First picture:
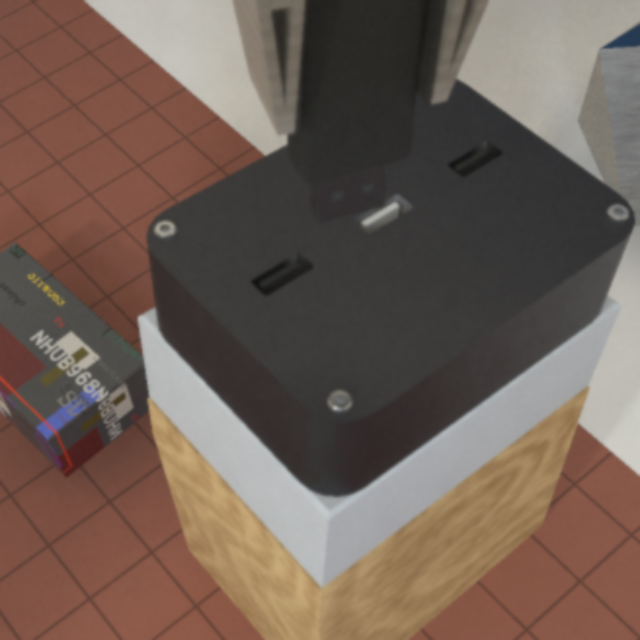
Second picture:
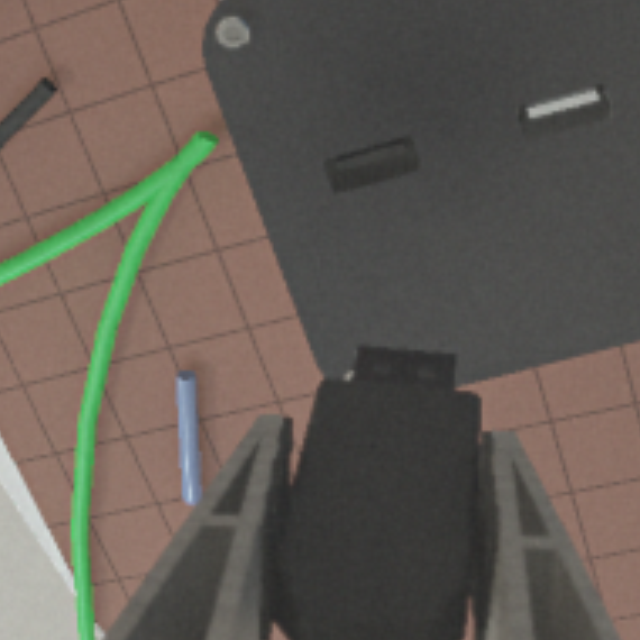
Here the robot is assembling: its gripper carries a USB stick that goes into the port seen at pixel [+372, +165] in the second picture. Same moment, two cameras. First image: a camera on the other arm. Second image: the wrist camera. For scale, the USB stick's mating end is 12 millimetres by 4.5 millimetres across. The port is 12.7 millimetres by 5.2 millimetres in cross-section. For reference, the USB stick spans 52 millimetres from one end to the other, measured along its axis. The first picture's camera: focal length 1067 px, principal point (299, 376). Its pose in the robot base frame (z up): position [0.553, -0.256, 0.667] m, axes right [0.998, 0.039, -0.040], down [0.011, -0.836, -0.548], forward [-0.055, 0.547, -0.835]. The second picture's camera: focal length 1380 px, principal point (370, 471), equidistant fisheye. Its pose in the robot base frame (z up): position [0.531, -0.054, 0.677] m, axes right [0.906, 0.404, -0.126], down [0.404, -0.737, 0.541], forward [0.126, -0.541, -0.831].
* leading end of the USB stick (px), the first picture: (347, 206)
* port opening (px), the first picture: (282, 274)
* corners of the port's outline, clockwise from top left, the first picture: (249, 281), (298, 251), (315, 266), (265, 297)
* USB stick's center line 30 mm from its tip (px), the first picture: (352, 64)
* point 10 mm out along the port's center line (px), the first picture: (283, 238)
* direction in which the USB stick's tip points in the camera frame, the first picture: [0.01, 0.56, 0.83]
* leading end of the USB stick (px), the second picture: (406, 364)
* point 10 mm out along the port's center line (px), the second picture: (368, 189)
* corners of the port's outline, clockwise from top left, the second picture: (321, 160), (411, 134), (422, 169), (333, 194)
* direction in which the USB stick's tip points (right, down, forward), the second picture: [0.10, -0.54, 0.84]
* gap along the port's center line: 0.030 m
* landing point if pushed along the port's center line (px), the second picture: (411, 266)
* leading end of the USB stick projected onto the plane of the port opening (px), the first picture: (337, 320)
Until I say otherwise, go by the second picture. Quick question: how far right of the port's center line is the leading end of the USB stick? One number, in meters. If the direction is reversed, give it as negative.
+0.007
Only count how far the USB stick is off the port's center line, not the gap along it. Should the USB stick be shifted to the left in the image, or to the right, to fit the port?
It should be shifted to the left.
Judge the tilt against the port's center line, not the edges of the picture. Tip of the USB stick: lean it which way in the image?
Left
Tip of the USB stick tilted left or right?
Right
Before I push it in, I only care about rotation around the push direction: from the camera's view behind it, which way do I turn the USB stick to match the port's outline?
Counterclockwise
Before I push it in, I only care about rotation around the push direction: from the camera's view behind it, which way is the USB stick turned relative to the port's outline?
Clockwise
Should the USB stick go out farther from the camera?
No
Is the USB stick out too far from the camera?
Yes
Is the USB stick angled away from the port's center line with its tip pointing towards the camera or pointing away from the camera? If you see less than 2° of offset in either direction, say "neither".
neither
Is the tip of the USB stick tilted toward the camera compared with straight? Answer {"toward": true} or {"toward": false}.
{"toward": true}
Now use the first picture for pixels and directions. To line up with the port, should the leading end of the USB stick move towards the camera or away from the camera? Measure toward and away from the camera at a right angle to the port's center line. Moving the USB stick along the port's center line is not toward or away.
away
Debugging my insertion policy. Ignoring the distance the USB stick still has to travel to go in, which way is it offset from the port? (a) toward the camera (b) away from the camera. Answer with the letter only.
a
